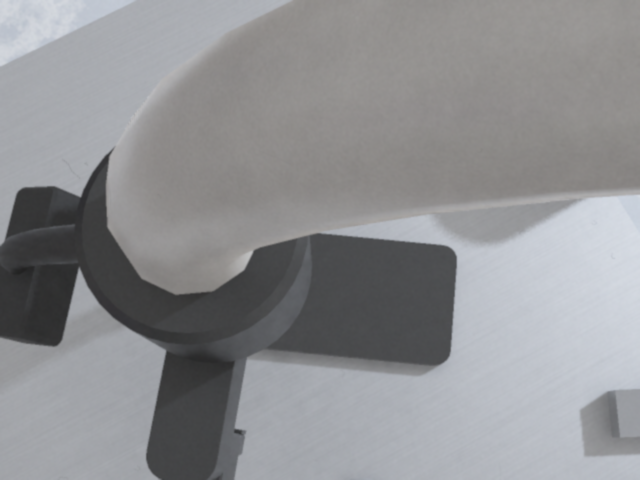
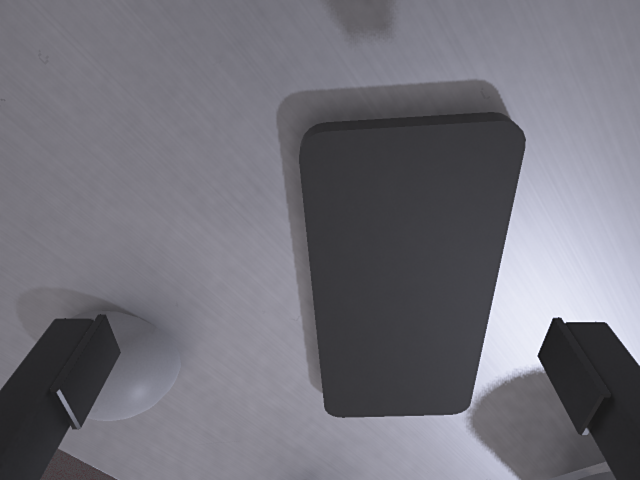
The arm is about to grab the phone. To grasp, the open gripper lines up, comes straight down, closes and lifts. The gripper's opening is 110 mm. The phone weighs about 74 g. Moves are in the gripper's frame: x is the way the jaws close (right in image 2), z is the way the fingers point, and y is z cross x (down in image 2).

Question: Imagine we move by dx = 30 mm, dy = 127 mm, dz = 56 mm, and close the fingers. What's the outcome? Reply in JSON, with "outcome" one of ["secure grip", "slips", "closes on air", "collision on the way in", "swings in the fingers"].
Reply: {"outcome": "closes on air"}

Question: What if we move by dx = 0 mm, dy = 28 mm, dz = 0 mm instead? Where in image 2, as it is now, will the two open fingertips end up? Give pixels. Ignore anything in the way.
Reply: (140, 399) and (516, 403)

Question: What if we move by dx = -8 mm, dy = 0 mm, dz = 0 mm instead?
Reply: (84, 332) and (512, 336)

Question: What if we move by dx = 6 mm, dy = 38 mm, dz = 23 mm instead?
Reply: (190, 360) and (501, 363)
